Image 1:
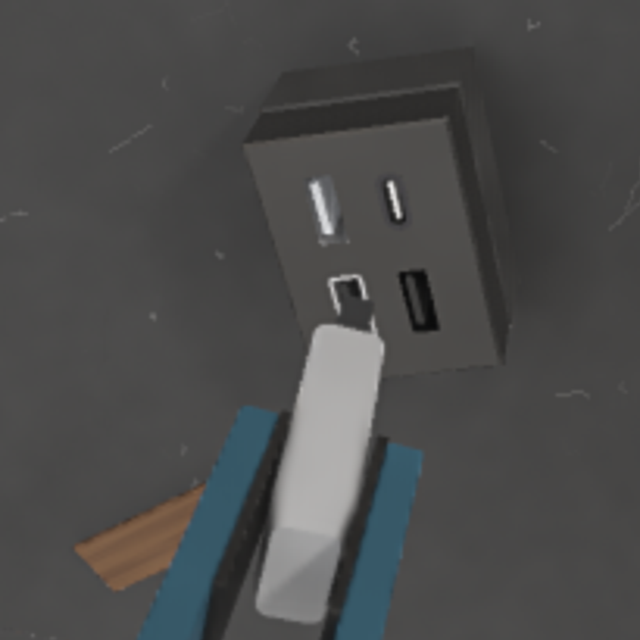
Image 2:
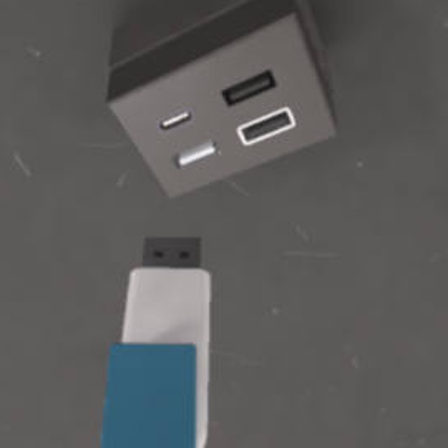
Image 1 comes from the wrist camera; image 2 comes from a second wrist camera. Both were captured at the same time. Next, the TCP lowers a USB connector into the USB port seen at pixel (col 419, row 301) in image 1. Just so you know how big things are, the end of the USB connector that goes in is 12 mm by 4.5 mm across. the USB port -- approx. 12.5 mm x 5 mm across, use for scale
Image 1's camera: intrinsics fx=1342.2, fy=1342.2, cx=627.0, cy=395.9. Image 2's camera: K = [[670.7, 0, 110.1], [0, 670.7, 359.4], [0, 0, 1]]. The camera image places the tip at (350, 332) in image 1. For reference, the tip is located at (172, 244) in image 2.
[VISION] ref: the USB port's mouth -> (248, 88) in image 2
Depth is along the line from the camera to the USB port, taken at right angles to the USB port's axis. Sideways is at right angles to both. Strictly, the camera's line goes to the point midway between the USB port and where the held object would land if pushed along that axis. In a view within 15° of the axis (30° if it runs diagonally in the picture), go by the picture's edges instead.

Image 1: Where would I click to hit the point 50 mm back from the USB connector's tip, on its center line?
(302, 555)
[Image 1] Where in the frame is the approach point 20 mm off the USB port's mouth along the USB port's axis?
(403, 360)
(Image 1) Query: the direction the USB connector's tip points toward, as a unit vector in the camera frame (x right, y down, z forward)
[-0.07, -0.54, 0.84]
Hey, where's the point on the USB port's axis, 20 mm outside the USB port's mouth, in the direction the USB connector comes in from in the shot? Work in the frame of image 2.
(252, 141)
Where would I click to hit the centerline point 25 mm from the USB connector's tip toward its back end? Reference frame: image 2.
(166, 331)
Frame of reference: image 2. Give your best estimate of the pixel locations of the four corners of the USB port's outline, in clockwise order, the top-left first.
(220, 91), (270, 68), (277, 86), (228, 107)
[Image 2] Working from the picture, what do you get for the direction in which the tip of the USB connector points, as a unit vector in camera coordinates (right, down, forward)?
[0.11, -0.78, 0.62]
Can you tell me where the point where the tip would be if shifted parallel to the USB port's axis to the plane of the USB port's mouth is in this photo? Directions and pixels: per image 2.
(176, 120)
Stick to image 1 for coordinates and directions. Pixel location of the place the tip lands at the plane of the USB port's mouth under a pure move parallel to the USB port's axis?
(395, 204)
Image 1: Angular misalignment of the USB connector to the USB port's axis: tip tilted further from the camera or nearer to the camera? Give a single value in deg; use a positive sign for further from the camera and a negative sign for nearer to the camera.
2
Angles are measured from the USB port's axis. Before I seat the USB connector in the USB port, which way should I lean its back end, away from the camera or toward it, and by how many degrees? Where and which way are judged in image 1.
Away from the camera, by 2 degrees.
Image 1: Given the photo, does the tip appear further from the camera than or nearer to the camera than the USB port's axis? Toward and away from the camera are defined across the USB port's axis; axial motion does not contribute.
Nearer
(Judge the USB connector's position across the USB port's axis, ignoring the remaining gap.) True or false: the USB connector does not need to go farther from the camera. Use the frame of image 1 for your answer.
False
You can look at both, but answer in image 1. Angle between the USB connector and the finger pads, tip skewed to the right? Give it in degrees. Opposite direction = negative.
-4
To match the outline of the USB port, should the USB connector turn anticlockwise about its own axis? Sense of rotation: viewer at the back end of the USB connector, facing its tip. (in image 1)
Yes
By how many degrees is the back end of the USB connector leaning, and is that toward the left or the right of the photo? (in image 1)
4°, toward the right.
